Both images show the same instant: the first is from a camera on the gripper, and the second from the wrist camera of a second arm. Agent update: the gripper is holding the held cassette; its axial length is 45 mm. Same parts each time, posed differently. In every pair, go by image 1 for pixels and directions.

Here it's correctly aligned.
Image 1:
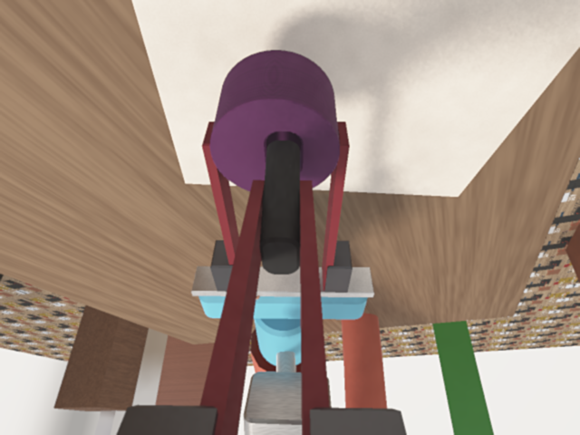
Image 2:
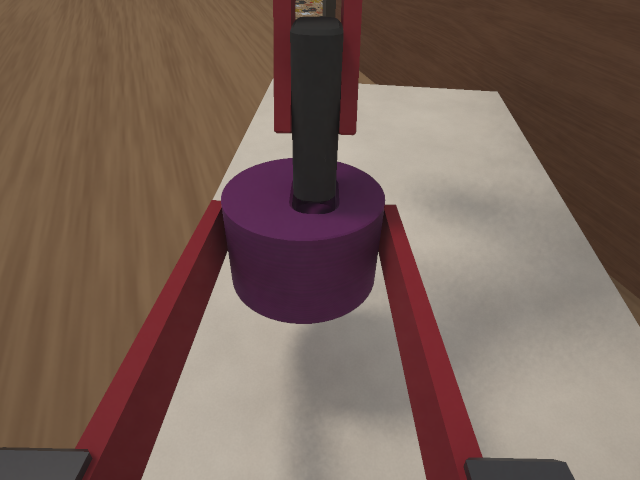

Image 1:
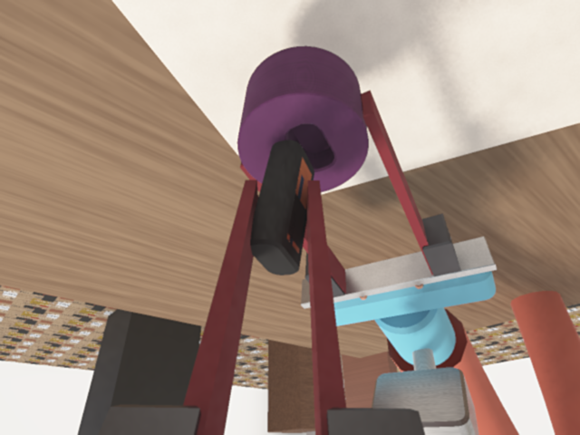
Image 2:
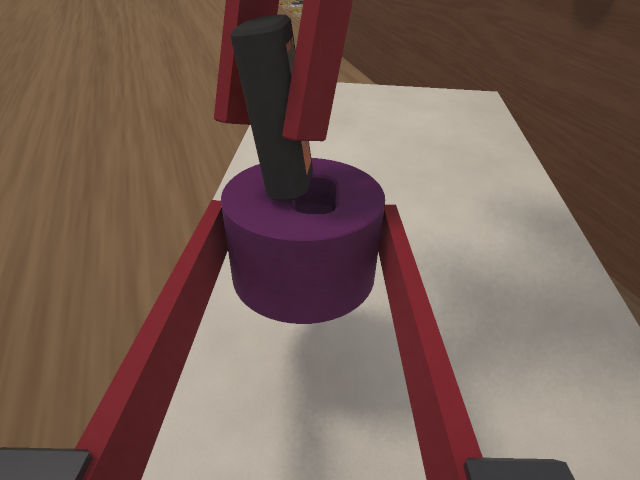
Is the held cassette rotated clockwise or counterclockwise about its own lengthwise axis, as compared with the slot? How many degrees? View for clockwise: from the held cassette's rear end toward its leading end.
clockwise, 6°
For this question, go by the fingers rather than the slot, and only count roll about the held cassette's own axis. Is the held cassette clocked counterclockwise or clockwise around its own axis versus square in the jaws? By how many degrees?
counterclockwise, 23°
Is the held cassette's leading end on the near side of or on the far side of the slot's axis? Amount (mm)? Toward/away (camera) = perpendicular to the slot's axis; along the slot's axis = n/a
far side, 3 mm
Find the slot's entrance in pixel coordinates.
(311, 149)
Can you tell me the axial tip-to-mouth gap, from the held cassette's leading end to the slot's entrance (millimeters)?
3 mm

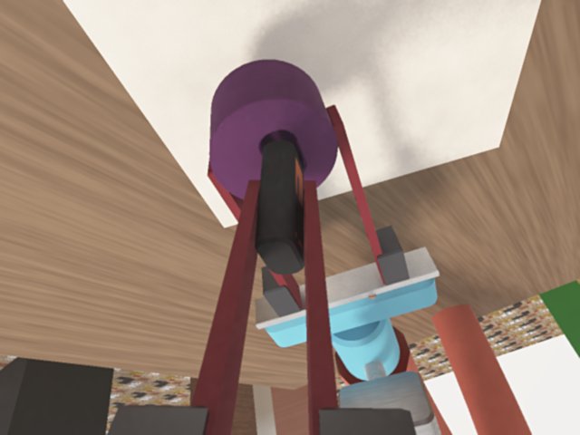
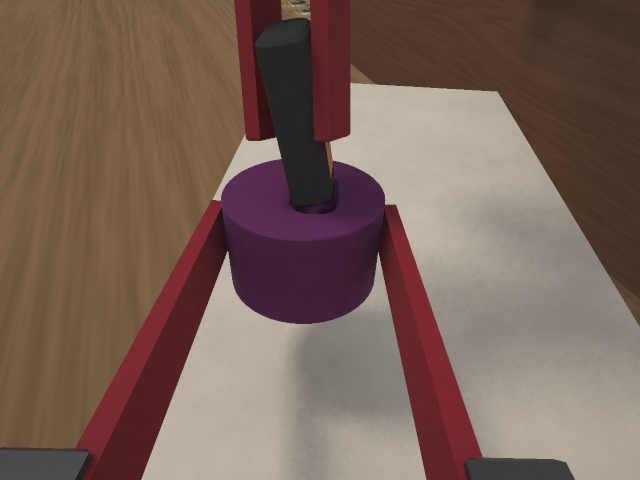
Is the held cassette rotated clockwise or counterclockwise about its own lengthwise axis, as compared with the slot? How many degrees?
clockwise, 4°
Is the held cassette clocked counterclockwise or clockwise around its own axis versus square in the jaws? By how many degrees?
counterclockwise, 15°
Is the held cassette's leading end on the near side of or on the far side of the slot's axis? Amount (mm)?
0 mm
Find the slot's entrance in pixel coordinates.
(283, 156)
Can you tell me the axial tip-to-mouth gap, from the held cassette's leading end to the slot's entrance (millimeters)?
2 mm

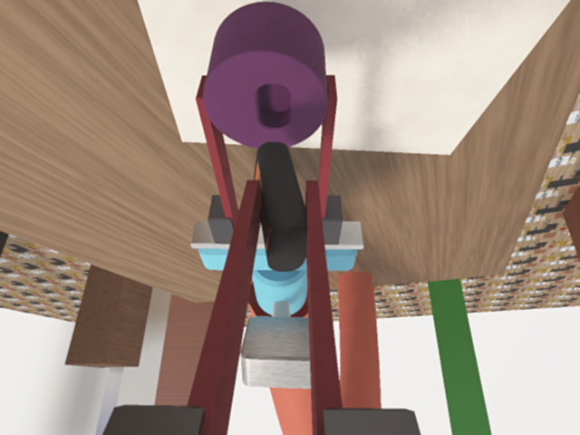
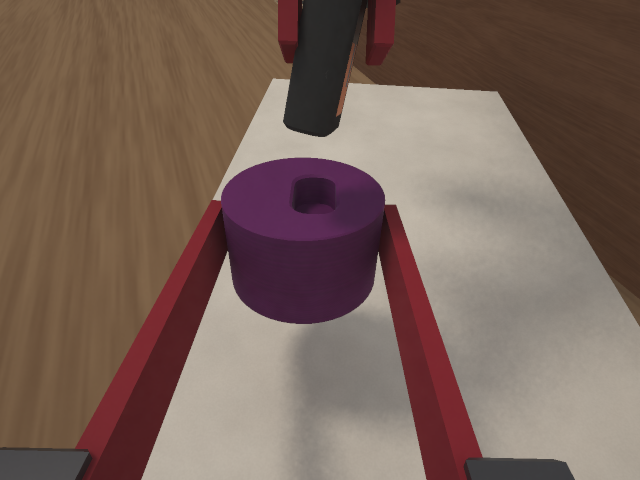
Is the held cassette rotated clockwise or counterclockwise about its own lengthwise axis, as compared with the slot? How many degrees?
clockwise, 12°
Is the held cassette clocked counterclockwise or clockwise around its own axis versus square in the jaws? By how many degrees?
clockwise, 11°
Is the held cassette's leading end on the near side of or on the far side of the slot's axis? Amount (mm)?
far side, 7 mm
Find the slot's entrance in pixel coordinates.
(274, 108)
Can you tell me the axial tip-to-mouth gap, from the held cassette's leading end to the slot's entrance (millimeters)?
24 mm
